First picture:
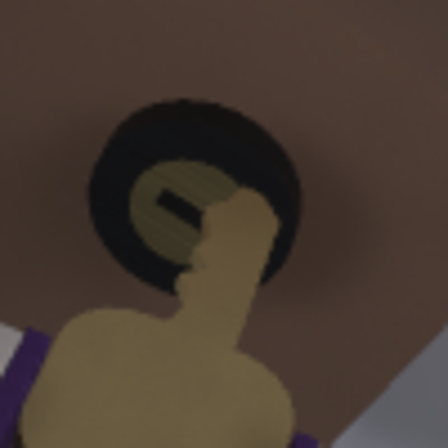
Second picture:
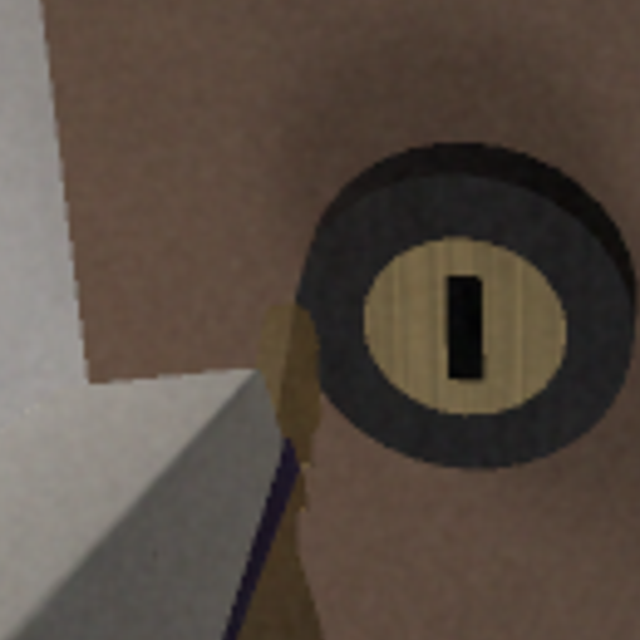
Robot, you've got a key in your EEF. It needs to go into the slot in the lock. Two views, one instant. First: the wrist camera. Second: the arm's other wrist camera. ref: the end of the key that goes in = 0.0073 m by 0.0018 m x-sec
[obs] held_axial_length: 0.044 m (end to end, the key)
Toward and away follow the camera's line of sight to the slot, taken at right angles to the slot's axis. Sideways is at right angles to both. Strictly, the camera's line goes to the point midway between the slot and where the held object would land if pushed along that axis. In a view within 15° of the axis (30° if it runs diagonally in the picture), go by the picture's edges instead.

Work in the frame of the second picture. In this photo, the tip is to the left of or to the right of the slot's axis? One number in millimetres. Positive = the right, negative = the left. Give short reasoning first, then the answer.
Tip at (300, 331), slot at (465, 328)
Gap along the axis ≈ 6.0 mm
Pushed straight in, it lands at (315, 284)
Its miss has a component of 156.4 px to the left
Scale that way ≈ 15.5 px/mm
Offset = 156.4 / 15.5 = 10.1 mm
Answer: -10.1

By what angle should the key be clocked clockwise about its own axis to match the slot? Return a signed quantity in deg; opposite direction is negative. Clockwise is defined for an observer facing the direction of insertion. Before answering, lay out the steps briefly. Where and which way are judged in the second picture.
Across its tip, its midline runs from (285, 333) to (314, 328)
Matched to the slot, that would run from (285, 331) to (314, 331)
So it's rolled about 12° anticlockwise
Answer: 12

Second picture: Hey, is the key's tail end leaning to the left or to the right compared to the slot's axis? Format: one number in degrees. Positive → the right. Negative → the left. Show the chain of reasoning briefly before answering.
Tip at (300, 331)
30 mm back along its center line: (254, 618)
If it were straight, that would be at (207, 620)
The difference has a component of 44.8 px to the right
At about 19.38 px/mm, that's 44.8 / 19.38 = 2.3 mm
Its tail end leans asin(2.3 / 30) = 4° that way, so its tip points to the left
Answer: 4

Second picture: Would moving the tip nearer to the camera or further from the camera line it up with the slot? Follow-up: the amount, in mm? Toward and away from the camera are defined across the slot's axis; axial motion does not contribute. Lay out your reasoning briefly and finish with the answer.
The second picture: tip at (300, 331), slot at (465, 328)
The first picture: tip at (249, 197), slot at (191, 214)
Let g be the gap along the axis, d the offset away from the second picture's camera, and s the offset to the right in the second picture
s ≈ -10.1 mm
In the second picture it looks 2.4 mm out along the axis: 0.52 g + 0.86 d + 0.05 s = 2.4
In the first picture it looks -3.9 mm out along the axis: 0.57 g - 0.35 d + 0.74 s = -3.9
Solving: g = 6.1 mm, d = -0.3 mm
Answer: Further, 0.3 mm

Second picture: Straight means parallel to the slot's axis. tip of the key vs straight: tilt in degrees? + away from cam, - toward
+2°

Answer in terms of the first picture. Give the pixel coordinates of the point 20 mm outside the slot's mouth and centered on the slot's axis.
(145, 325)

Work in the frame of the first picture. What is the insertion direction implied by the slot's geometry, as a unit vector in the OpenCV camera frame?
[0.08, -0.63, 0.77]

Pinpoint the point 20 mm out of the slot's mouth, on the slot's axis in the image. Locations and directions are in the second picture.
(429, 500)

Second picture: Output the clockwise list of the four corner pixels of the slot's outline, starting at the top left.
(445, 274), (483, 276), (483, 381), (447, 379)

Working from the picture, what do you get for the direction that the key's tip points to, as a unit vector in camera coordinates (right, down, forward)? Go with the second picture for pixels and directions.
[-0.07, -0.60, 0.80]

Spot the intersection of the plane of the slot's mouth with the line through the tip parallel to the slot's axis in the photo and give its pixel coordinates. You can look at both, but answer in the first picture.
(260, 166)
